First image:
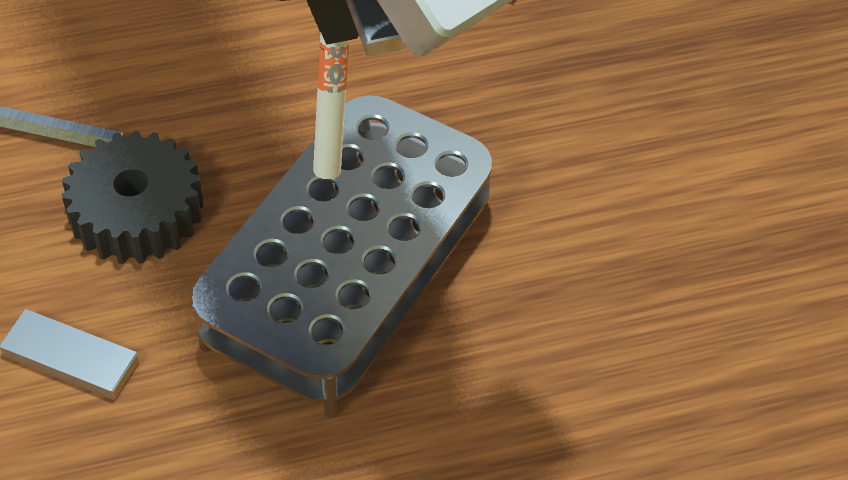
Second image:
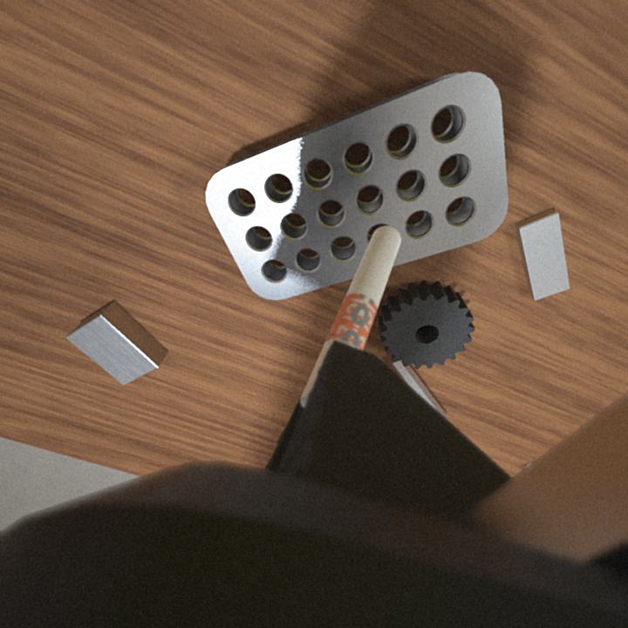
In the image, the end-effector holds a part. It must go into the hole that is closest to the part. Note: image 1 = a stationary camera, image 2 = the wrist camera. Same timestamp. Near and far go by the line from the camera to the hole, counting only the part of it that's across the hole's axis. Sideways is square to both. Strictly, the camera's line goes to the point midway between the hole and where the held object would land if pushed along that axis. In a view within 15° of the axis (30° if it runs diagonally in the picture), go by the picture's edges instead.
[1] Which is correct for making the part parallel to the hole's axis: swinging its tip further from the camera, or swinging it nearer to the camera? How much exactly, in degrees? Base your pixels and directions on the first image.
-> Further, 24°
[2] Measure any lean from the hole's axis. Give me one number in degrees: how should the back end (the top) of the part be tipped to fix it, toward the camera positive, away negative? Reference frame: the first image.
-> +24°
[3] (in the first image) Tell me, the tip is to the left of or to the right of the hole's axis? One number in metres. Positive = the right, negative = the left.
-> -0.0028
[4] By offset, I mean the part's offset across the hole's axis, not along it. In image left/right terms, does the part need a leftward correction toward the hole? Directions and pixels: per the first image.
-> No
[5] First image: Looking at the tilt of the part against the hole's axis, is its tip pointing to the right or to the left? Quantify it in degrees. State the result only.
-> Left, 5°
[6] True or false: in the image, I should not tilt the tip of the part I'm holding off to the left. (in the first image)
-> True
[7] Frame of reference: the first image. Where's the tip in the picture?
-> (326, 173)
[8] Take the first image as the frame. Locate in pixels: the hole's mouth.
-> (338, 239)
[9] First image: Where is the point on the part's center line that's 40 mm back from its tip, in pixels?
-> (333, 62)
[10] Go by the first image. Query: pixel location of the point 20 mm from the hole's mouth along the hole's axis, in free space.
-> (336, 205)
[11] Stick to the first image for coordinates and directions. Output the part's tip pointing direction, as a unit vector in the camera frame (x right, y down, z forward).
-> [-0.08, 0.87, 0.48]
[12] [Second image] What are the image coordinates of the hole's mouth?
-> (370, 200)
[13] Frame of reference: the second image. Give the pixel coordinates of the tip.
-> (387, 236)
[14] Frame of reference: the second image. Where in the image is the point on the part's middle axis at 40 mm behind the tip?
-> (350, 329)
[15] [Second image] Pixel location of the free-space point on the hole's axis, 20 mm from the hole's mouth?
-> (374, 215)
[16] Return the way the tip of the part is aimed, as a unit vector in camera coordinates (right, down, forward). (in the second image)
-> [0.36, -0.72, 0.59]
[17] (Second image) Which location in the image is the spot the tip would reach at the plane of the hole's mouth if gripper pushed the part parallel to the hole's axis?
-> (376, 203)
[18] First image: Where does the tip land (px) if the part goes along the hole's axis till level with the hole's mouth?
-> (330, 241)
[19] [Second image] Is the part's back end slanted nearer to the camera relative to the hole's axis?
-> No
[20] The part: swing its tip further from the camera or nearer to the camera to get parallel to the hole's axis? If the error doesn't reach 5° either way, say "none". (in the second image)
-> Further
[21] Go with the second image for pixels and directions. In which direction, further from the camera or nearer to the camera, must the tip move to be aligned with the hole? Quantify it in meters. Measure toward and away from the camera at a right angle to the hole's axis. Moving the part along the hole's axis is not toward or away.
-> Nearer, 0.0021 m
